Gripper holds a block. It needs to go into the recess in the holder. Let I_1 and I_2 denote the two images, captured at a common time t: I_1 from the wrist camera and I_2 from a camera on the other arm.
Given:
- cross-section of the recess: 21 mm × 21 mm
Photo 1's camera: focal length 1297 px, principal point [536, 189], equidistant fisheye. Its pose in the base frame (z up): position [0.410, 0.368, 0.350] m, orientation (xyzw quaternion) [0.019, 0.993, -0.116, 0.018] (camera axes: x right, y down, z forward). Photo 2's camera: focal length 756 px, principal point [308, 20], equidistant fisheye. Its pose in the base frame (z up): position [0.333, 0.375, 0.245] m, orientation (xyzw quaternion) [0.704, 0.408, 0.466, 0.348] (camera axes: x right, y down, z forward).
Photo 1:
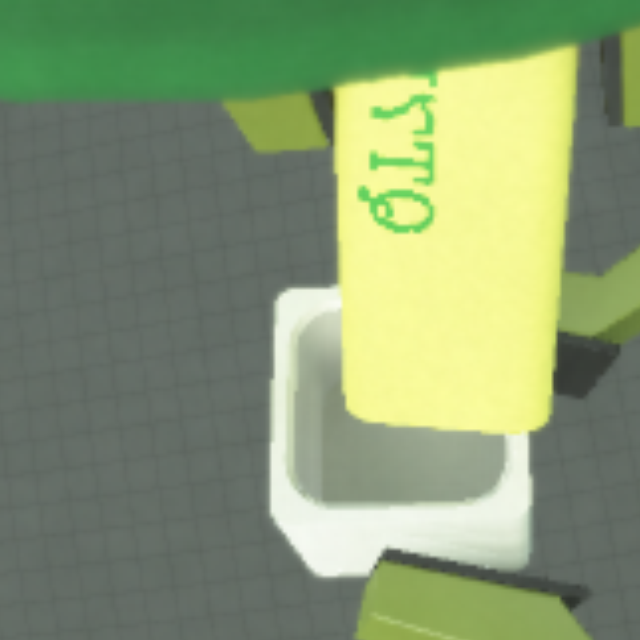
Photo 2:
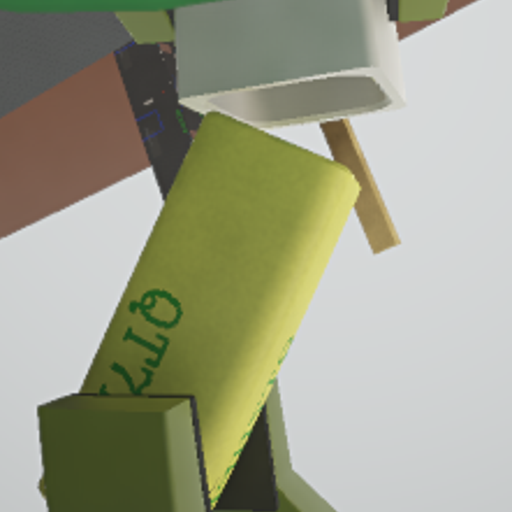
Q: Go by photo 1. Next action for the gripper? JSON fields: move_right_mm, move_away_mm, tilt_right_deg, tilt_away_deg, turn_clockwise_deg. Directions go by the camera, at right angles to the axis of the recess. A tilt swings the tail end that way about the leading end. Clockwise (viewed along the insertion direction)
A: {"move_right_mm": -5.9, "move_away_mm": 0.4, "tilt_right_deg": -9, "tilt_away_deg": -29, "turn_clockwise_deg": -7}
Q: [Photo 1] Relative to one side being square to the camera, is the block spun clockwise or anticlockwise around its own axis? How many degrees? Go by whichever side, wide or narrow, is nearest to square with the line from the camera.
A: 4.9° clockwise
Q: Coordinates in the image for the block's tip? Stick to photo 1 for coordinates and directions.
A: [453, 368]
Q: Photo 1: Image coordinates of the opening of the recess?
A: [398, 399]
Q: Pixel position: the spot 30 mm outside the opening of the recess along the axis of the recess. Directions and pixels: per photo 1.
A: [364, 270]
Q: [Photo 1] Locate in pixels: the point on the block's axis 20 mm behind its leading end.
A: [458, 187]
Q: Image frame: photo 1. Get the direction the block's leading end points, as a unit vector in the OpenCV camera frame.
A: [-0.05, 0.86, 0.51]
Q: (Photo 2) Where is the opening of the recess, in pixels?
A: [301, 104]
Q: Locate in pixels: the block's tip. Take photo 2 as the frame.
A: [288, 149]
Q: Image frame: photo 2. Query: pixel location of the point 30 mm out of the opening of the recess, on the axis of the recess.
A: [325, 334]
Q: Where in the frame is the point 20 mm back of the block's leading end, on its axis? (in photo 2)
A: [221, 297]
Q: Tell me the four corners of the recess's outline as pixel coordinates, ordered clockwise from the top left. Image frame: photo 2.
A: [196, 100], [363, 72], [392, 107], [252, 129]
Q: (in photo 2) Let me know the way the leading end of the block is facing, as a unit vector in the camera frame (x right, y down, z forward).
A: [0.40, -0.88, 0.25]
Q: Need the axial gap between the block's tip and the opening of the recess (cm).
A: 0.67
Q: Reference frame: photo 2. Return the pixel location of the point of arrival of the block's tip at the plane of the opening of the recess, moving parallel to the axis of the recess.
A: [283, 96]
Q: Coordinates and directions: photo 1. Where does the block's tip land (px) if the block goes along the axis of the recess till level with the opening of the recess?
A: [457, 392]
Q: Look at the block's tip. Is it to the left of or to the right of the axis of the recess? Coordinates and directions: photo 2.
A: Left
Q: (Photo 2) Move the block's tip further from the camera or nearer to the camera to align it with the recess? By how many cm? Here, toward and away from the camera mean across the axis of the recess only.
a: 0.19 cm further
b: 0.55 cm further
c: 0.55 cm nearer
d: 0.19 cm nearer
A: b
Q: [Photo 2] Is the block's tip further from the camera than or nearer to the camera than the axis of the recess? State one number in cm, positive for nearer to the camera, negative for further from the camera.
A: 0.55
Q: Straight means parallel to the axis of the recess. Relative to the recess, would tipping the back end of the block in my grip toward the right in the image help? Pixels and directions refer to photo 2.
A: Yes
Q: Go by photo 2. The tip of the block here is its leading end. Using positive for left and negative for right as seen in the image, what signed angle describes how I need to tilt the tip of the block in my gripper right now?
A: 29.7°
